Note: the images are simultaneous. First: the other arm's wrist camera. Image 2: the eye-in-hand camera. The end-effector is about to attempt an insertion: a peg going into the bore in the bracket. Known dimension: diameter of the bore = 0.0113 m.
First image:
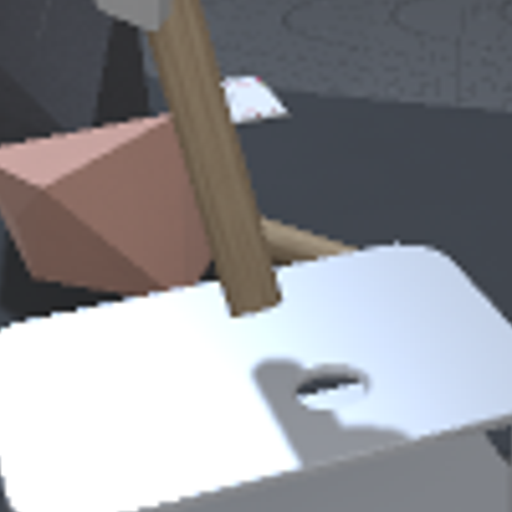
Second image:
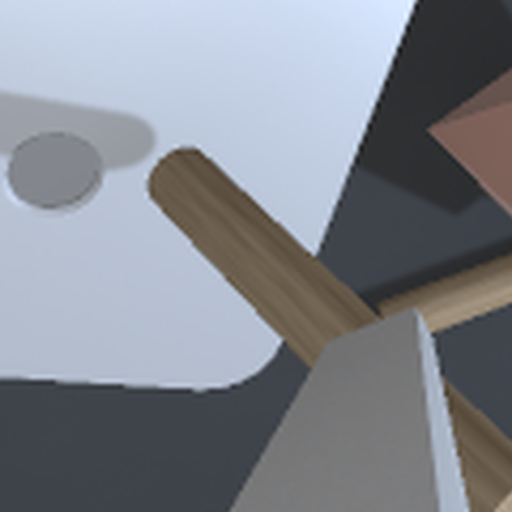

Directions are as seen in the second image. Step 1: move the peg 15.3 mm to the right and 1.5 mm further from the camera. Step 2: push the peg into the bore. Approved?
No. That move goes the wrong way. Tilt the peg's tail end 19° to the left, pivoting on its tip. Move the peg 15.3 mm to the left and 1.5 mm further from the camera. Then push it straight in.
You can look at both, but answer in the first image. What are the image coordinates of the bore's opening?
[331, 385]
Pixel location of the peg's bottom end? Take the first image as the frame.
[256, 307]
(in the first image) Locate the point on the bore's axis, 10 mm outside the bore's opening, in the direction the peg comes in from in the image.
[327, 329]
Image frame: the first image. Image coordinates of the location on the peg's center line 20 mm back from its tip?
[219, 180]
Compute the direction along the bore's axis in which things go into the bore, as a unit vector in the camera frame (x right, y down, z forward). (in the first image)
[0.04, 0.77, 0.63]
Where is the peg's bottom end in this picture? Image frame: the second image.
[179, 177]
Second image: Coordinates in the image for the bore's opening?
[53, 175]
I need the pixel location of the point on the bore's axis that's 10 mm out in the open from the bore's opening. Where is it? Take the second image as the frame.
[55, 217]
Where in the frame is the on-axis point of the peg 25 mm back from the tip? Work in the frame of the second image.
[280, 278]
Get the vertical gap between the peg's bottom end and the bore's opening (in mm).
8.4
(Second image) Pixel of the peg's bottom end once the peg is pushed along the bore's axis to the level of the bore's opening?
[171, 145]
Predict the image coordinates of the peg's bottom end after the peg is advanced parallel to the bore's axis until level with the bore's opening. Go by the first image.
[261, 352]
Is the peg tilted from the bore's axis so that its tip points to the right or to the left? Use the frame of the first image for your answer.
right
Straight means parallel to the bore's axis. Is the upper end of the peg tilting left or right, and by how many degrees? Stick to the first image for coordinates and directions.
Left, 10 degrees
